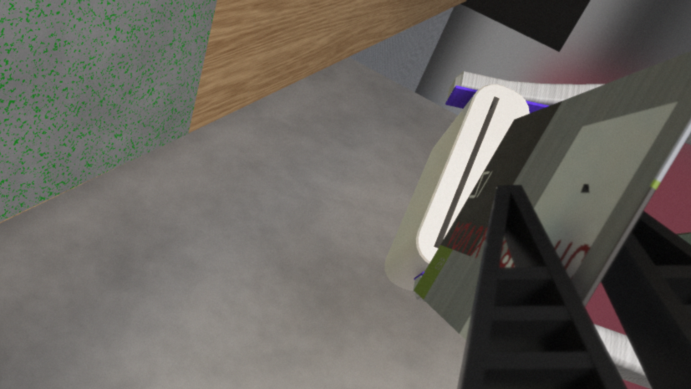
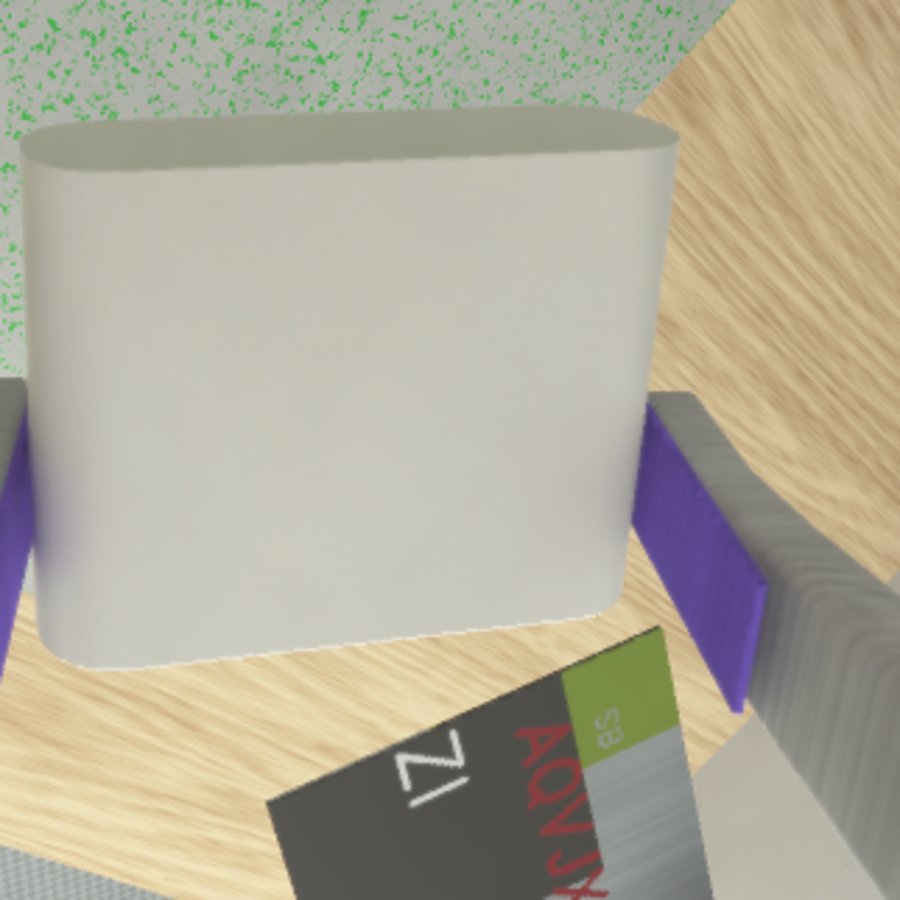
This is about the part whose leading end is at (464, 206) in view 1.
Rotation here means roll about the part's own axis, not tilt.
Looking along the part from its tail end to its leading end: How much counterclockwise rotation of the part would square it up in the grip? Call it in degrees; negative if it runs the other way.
30.5
